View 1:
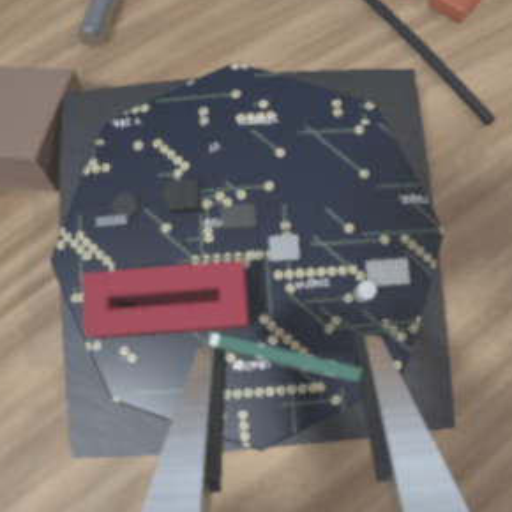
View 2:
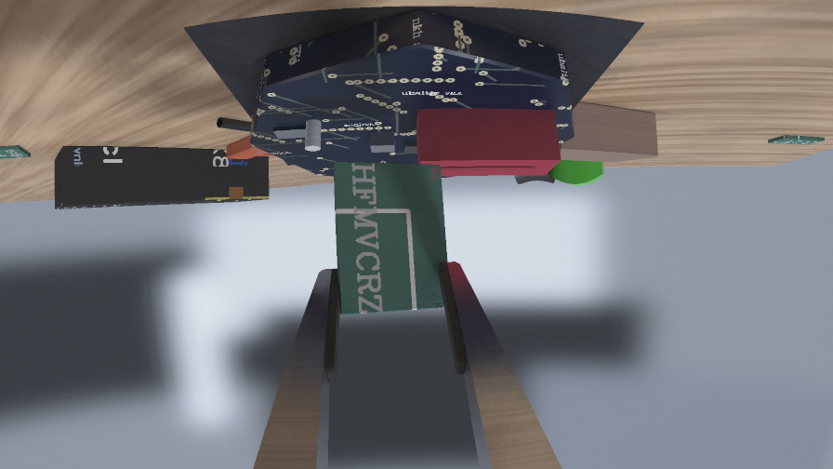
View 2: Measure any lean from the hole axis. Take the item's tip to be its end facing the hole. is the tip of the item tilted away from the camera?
no
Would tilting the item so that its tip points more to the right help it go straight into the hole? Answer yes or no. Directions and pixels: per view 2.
yes
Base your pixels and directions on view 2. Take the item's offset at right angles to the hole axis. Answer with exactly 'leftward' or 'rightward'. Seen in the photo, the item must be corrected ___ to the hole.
rightward
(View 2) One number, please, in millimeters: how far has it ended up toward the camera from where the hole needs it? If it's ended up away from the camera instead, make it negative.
+17.6 mm
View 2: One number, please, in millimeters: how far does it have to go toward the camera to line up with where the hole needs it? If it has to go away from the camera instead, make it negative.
-17.6 mm
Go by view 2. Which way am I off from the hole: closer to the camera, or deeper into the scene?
Closer to the camera.
